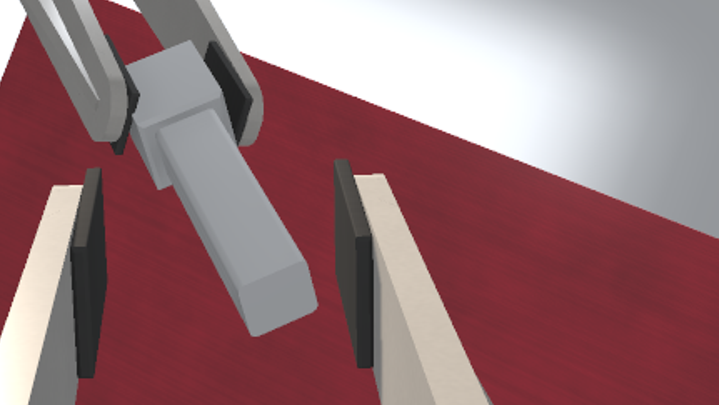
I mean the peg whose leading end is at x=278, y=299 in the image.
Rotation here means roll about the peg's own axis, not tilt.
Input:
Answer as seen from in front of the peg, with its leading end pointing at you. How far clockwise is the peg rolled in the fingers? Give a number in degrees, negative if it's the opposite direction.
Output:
-29.1
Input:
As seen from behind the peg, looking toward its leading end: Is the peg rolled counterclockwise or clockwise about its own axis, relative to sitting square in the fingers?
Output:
Clockwise
